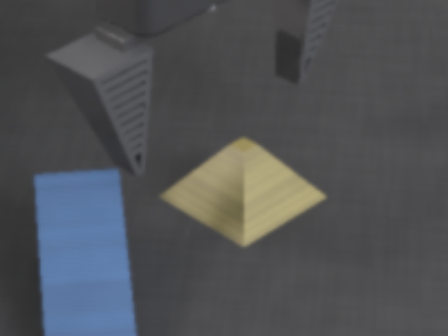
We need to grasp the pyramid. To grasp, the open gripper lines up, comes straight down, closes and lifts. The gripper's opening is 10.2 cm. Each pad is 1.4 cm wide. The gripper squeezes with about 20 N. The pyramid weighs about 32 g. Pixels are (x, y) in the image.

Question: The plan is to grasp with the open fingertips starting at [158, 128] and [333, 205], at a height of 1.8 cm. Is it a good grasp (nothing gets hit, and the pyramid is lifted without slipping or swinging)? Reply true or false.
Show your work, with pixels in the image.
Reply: Way in: clear.
The fingers overlap it by 1.1 cm from their tips.
They meet a corner or a slope.
That's too steep for friction to hold.
Answer: false
